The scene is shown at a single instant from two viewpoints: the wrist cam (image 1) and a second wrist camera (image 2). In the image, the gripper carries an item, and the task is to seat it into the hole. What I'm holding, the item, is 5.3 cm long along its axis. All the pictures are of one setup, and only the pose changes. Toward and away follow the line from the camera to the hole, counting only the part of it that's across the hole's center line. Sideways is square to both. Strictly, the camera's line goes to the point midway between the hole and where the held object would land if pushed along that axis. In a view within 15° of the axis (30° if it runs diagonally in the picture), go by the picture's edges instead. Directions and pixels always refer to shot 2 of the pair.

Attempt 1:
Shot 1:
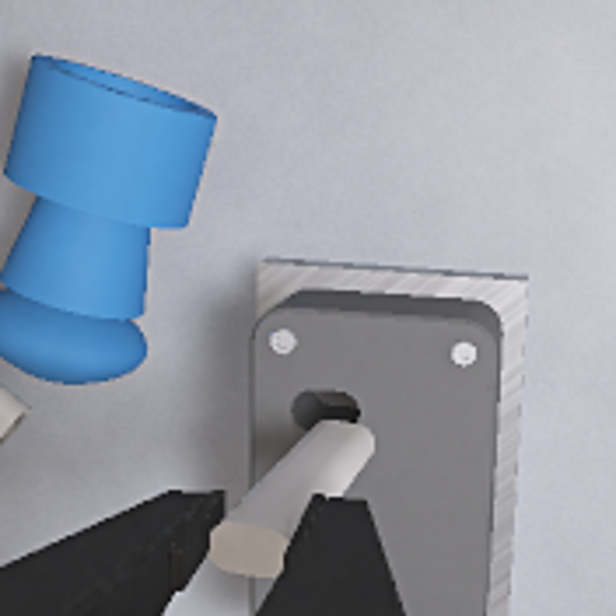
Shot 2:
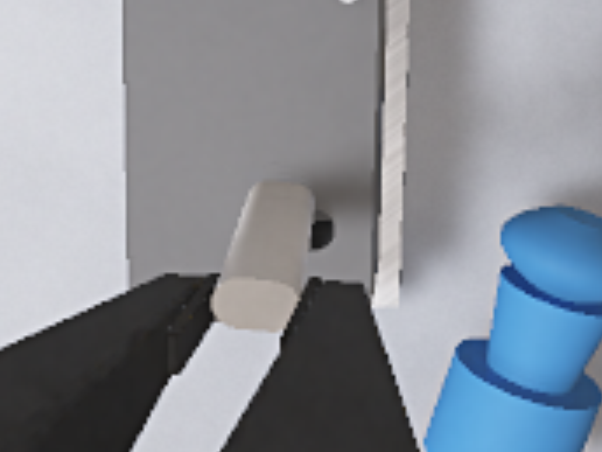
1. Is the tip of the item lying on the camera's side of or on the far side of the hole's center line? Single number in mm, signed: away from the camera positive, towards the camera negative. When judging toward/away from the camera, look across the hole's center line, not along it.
-3
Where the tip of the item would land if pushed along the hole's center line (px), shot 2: (281, 201)
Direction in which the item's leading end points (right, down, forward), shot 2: [-0.20, -0.25, 0.95]

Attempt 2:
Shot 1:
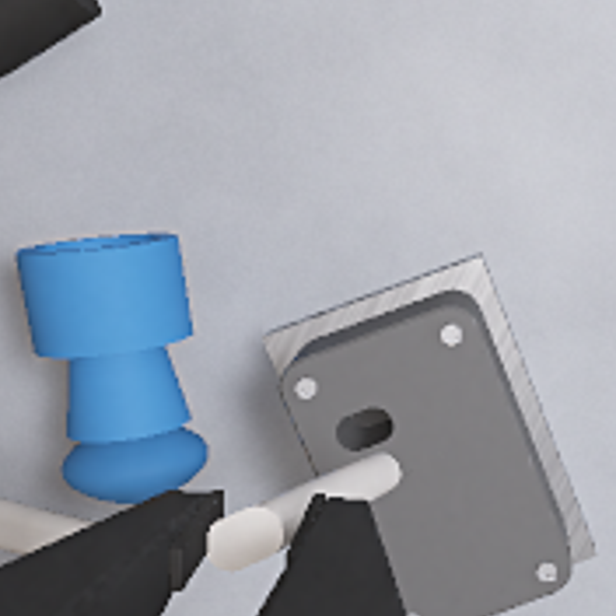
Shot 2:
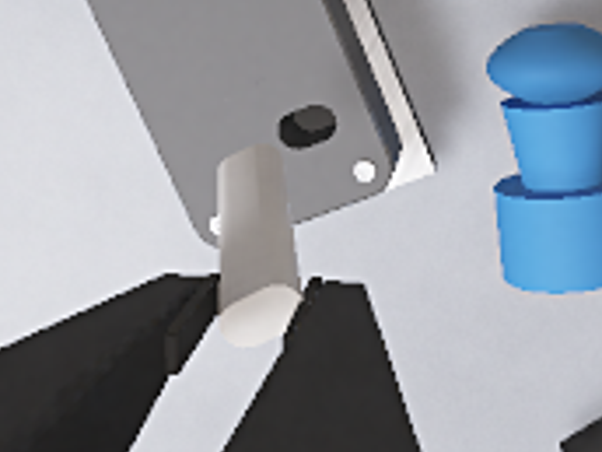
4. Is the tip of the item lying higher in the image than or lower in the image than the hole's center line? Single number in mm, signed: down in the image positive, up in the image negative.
0
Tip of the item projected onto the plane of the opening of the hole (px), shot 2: (284, 129)
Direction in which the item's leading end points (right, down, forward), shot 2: [-0.29, -0.38, 0.88]
